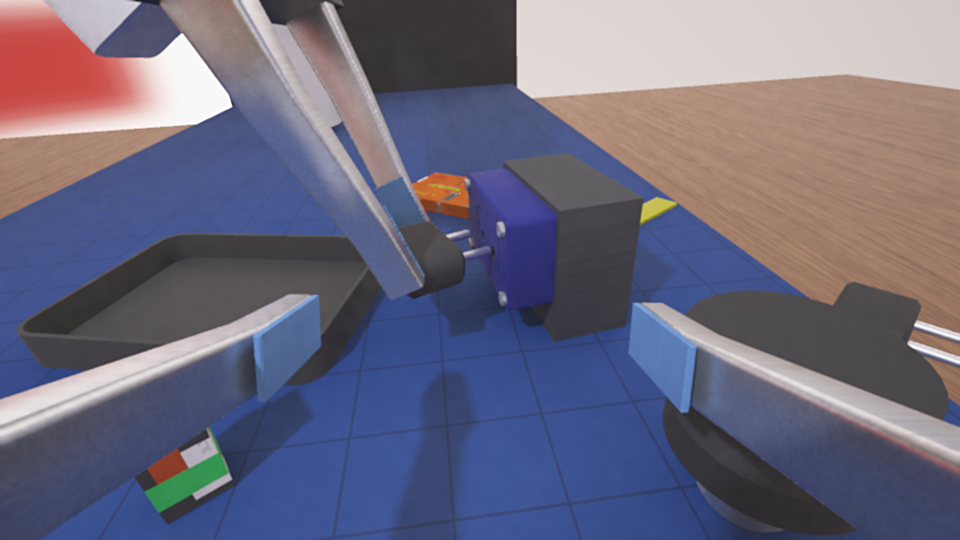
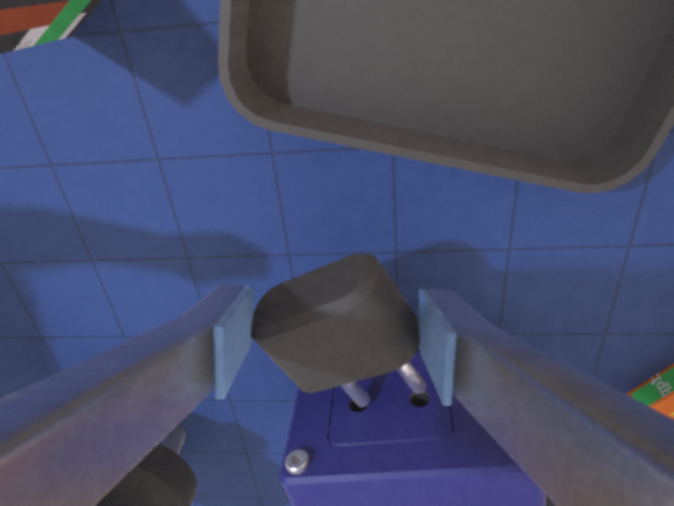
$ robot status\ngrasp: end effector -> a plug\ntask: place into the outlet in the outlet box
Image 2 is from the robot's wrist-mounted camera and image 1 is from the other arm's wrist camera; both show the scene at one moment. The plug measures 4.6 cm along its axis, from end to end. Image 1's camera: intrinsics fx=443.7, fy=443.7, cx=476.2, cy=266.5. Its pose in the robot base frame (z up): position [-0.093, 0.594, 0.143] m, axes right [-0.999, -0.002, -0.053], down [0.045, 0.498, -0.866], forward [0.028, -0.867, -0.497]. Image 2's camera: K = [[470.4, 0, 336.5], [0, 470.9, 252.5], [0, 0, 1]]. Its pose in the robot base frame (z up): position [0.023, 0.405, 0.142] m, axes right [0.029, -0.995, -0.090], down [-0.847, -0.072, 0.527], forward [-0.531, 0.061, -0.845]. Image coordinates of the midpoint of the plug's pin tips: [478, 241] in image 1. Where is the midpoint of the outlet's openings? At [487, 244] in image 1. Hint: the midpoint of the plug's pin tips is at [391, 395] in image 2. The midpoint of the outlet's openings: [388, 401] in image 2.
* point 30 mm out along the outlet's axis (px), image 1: [429, 253]
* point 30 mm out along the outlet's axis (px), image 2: [370, 328]
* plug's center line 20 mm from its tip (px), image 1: [444, 251]
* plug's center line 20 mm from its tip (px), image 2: [358, 354]

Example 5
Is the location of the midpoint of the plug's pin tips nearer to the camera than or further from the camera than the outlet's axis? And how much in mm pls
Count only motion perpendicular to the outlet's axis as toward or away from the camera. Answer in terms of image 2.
1.7 mm nearer

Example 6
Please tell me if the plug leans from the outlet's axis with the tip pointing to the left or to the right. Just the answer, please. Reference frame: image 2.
right

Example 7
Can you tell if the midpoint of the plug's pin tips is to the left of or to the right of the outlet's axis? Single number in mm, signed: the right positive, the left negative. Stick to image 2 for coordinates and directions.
1.3

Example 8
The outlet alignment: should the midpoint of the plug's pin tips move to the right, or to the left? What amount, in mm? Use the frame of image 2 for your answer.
1.3 mm left

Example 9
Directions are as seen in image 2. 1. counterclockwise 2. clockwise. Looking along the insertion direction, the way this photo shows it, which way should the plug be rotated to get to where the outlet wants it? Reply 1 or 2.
1

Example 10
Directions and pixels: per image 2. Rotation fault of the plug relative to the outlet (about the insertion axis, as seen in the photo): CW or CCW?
CW
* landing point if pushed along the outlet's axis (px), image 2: [394, 404]
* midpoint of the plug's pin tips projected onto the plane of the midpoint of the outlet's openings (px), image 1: [486, 240]

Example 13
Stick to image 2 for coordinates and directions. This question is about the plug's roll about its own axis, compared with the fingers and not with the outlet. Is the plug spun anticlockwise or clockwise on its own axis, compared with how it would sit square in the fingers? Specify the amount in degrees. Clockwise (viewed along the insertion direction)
9° clockwise

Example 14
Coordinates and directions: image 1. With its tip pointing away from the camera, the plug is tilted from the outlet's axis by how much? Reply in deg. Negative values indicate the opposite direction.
18

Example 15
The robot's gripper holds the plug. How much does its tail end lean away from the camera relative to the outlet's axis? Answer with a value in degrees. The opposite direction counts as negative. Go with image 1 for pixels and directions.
-18

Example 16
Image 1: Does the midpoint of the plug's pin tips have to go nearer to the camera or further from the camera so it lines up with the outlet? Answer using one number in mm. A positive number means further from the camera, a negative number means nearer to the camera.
-0.8

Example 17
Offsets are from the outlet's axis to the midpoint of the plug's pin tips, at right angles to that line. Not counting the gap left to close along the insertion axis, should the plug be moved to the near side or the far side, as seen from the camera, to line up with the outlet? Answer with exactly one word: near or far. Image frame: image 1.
near
